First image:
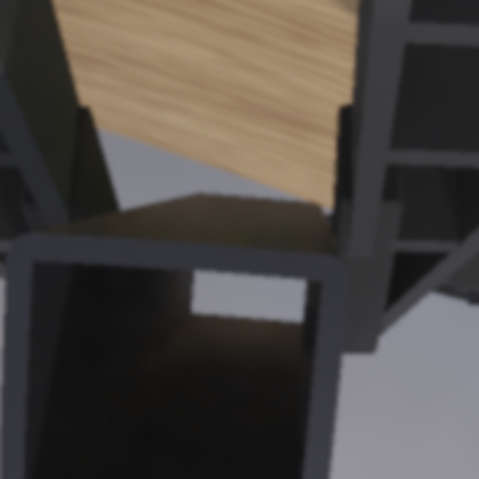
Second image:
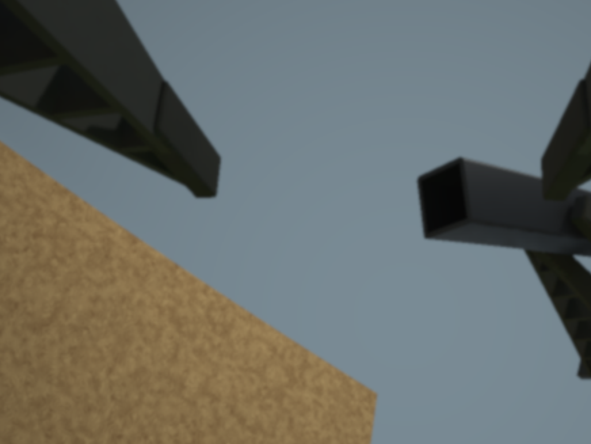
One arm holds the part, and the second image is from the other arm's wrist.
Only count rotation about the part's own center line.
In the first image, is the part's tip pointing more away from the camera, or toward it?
Away
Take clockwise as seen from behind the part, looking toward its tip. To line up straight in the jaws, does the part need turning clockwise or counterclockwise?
Counterclockwise
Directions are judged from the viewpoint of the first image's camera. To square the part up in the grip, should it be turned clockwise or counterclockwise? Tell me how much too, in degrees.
Counterclockwise, 5°
